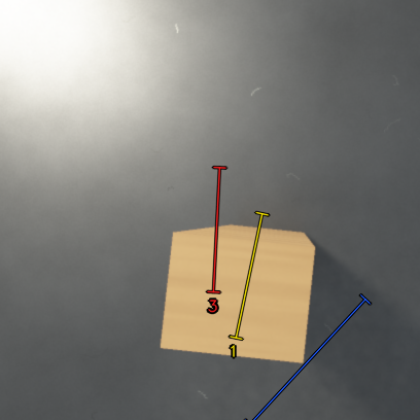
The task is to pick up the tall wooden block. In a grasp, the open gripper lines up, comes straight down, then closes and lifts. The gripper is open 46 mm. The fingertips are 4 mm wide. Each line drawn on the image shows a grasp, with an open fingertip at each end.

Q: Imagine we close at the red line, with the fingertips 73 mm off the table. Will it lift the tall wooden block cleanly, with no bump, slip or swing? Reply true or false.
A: false
